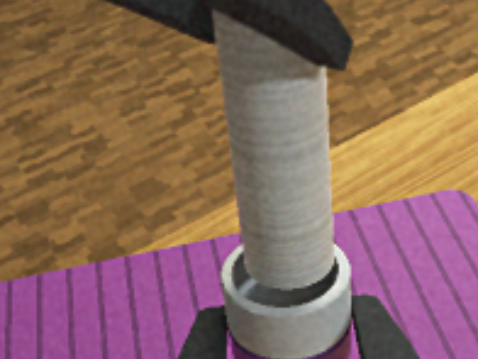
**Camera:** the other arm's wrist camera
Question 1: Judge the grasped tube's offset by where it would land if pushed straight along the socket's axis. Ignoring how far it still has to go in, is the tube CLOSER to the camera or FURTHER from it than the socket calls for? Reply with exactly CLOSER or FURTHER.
FURTHER

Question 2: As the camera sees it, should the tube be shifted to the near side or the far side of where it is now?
the near side

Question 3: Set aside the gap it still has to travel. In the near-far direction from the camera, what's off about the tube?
It's too far from the camera.

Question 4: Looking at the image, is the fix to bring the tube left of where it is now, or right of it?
The fix is to bring it left.

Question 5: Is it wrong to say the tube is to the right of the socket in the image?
No
